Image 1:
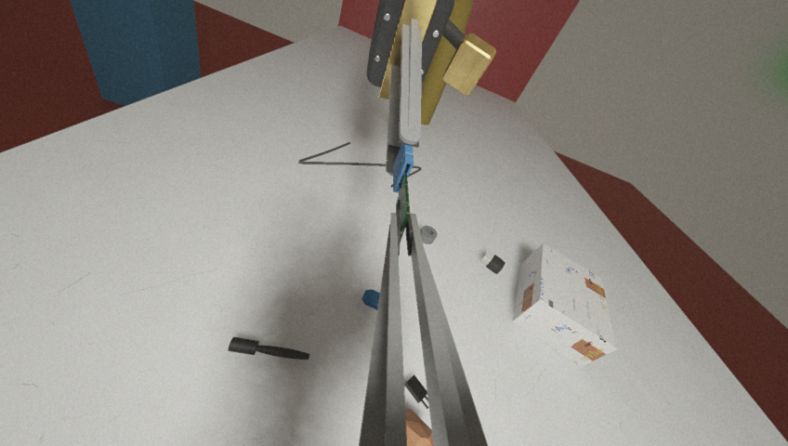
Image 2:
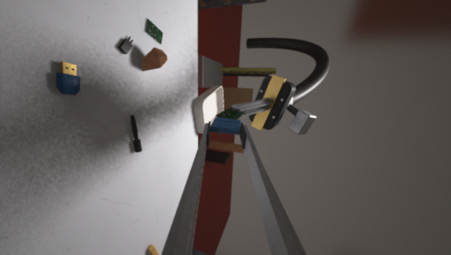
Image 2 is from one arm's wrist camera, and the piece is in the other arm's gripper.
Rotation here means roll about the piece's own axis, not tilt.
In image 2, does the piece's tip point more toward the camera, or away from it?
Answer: Toward
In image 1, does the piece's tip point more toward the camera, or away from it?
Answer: Away
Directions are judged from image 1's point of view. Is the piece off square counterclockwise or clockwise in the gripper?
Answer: Clockwise
